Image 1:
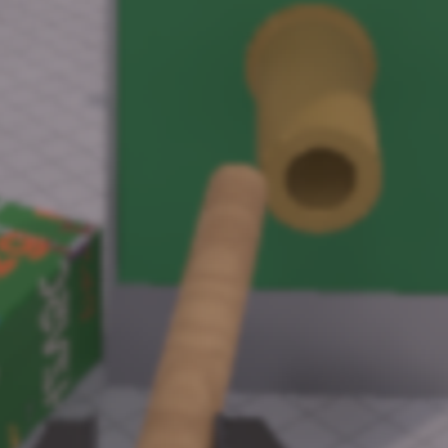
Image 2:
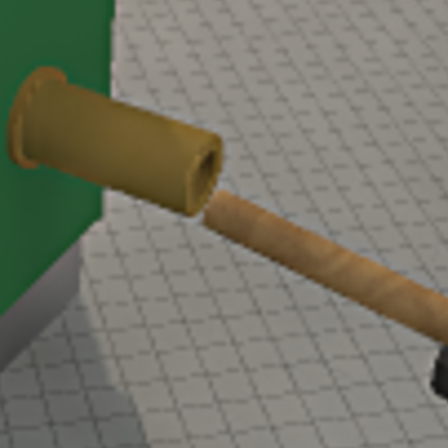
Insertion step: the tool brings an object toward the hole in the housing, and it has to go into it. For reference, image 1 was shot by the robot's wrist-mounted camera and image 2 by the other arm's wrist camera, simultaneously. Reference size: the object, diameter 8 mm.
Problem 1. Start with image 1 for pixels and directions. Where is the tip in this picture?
[238, 189]

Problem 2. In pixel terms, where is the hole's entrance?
[320, 180]

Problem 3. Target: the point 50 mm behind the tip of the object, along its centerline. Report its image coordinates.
[179, 430]

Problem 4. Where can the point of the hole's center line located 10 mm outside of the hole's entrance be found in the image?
[323, 216]

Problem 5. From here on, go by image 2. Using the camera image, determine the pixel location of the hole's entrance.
[205, 176]

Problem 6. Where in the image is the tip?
[214, 208]

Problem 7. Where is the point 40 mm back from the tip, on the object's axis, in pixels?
[401, 300]

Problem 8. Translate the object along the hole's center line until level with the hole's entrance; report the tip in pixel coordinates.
[179, 195]

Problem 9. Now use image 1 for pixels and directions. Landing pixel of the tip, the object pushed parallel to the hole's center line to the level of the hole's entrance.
[239, 163]

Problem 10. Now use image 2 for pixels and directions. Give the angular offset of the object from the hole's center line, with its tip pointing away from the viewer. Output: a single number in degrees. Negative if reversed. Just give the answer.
4

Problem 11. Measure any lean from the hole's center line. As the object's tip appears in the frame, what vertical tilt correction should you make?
Tip tilted down

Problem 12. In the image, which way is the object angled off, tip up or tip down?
Tip up

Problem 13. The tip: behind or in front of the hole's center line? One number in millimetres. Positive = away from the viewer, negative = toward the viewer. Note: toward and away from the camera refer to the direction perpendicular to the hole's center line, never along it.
-10.7
